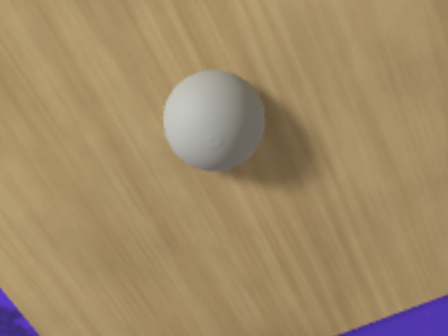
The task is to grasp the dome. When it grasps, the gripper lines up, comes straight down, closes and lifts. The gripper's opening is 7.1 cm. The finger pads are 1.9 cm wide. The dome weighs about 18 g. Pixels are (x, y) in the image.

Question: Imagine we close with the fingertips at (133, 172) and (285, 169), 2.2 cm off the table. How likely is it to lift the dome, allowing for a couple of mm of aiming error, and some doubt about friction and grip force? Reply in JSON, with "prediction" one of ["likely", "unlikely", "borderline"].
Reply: {"prediction": "unlikely"}
